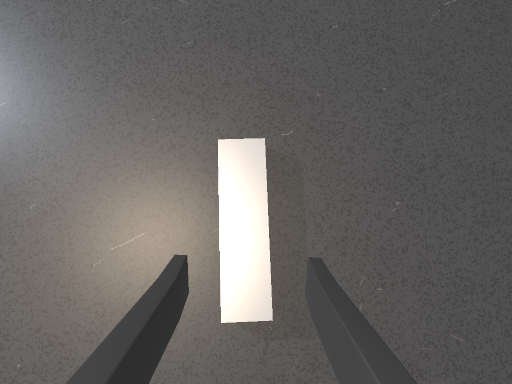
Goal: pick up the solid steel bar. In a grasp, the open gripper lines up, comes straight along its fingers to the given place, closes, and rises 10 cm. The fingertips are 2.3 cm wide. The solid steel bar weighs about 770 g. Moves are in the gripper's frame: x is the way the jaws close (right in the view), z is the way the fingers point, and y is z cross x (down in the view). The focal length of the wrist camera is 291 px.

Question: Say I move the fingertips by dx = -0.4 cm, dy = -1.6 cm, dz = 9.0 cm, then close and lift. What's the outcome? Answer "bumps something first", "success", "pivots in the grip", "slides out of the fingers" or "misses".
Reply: success

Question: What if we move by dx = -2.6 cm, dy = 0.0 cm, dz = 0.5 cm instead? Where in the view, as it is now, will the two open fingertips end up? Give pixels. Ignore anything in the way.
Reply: (141, 268) and (256, 270)

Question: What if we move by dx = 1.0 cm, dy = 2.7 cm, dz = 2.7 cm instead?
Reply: (215, 288) and (311, 289)

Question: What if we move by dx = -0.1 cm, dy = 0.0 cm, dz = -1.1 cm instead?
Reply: (182, 287) and (309, 289)

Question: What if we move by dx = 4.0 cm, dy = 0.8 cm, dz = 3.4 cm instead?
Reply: (263, 257) and (358, 259)

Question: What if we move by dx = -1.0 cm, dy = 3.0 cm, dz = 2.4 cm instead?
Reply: (182, 295) and (279, 296)
